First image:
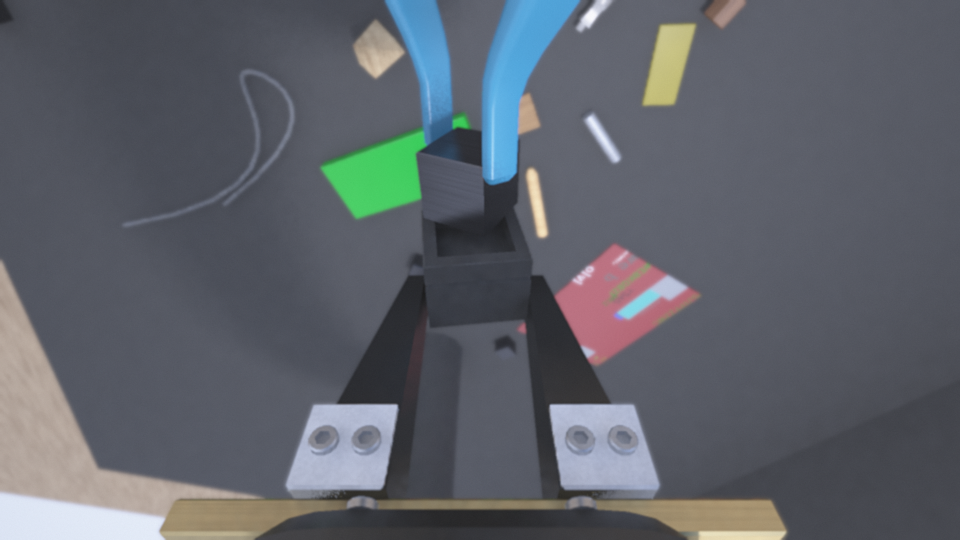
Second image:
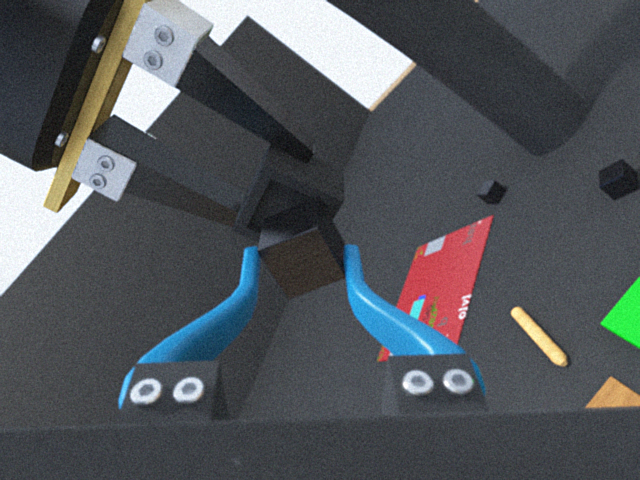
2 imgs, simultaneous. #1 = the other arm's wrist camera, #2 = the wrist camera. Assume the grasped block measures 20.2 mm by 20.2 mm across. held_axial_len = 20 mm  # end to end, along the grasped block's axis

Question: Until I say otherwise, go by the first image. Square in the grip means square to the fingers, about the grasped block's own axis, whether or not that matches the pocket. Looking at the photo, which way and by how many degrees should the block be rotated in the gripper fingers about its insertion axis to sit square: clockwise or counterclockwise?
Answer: clockwise, 26°
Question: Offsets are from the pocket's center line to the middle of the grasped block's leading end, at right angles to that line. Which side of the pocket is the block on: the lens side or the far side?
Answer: the far side
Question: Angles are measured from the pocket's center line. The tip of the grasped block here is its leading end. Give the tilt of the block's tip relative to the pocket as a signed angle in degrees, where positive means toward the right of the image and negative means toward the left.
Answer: +2°
